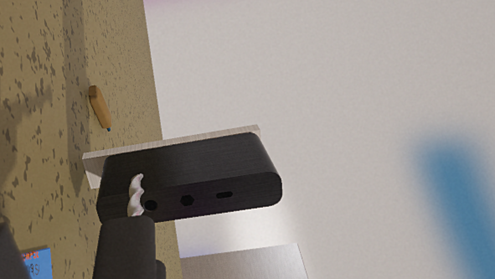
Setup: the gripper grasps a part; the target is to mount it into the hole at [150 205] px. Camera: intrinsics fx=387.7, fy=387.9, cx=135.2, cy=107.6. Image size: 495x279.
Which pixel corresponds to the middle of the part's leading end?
[137, 178]
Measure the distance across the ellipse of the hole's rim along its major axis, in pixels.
13 px
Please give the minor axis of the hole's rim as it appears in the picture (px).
10 px
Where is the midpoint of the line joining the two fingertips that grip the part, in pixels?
[133, 249]
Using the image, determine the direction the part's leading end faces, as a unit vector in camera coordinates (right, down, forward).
[0.02, -0.24, 0.97]
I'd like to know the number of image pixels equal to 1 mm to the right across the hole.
2.2
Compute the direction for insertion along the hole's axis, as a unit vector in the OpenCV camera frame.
[0.03, -0.41, 0.91]
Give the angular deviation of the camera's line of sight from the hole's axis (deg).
39°
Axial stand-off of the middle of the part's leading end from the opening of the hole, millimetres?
12.3 mm
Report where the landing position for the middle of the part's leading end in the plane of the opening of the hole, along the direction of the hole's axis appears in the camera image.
[137, 161]
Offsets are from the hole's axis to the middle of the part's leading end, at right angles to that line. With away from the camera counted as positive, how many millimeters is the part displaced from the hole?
-23.7 mm
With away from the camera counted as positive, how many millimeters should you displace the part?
23.7 mm
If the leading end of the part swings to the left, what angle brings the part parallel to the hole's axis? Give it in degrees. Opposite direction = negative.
0
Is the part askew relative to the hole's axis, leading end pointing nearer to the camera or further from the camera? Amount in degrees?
Further, 11°
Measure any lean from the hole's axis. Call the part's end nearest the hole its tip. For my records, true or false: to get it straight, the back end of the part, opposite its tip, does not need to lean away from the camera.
False
